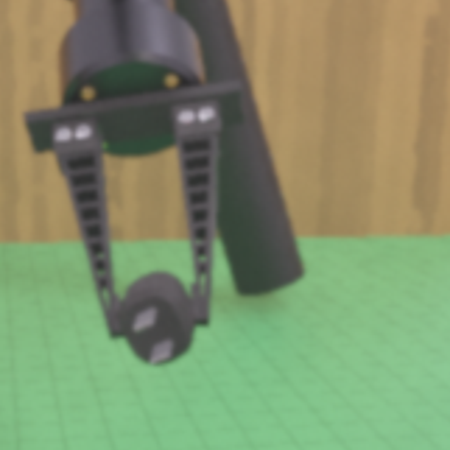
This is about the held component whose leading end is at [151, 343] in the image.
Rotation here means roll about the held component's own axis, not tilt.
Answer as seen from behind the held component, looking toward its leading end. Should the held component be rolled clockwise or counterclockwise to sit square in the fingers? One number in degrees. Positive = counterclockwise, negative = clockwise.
17.4

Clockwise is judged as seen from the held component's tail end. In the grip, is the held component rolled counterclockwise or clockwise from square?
Clockwise

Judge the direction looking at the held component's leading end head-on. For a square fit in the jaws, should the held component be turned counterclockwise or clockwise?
Clockwise

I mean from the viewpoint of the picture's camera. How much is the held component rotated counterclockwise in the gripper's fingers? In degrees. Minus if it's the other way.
17.4
